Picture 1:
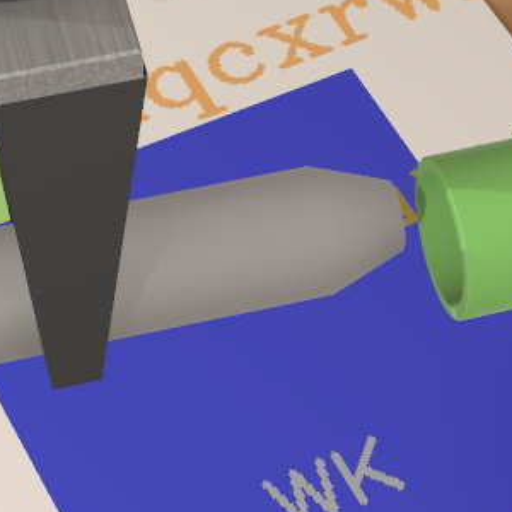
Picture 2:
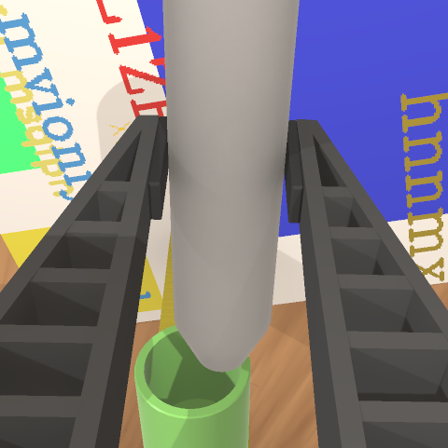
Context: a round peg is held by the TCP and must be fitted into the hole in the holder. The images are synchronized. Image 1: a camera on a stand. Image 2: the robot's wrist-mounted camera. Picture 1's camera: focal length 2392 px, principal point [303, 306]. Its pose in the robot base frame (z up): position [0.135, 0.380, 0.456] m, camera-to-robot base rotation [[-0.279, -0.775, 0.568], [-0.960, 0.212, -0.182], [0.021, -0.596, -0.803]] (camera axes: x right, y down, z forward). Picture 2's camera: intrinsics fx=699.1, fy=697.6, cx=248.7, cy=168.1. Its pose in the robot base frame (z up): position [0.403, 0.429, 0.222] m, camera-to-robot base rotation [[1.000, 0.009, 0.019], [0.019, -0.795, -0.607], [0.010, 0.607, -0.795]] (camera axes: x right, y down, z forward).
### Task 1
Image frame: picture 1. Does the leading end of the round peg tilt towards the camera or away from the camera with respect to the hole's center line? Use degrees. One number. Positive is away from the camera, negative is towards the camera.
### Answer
-1.1
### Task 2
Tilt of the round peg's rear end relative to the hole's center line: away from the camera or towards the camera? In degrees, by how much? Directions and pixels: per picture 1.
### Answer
away, 1.1°
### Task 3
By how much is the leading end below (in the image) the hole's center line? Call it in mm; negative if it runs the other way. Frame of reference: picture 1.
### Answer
-6
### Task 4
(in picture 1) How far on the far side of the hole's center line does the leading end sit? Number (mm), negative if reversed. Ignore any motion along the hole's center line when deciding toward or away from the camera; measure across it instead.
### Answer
5
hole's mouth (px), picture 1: [440, 239]
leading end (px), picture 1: [394, 215]
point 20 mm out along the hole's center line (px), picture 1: [338, 261]
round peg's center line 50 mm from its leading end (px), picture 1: [136, 267]
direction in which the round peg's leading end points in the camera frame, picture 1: [0.97, -0.20, 0.16]
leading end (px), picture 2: [221, 350]
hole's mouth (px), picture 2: [192, 366]
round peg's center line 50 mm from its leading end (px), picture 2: [225, 207]
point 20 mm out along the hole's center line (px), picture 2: [190, 317]
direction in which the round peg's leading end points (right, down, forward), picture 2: [-0.04, 0.80, 0.60]
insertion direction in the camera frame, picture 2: [-0.02, 0.79, 0.61]
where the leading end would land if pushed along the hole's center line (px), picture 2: [221, 365]
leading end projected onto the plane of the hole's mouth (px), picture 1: [427, 208]
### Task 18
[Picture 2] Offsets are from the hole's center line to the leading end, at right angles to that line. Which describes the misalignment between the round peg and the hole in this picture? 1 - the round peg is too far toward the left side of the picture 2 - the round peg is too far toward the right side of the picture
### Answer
2
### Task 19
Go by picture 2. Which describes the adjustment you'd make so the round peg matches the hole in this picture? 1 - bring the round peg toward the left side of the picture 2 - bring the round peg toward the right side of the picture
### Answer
1
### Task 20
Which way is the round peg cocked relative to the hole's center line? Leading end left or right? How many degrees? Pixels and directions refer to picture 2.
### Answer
left, 1.3°
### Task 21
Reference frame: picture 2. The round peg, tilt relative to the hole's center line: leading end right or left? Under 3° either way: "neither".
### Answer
neither
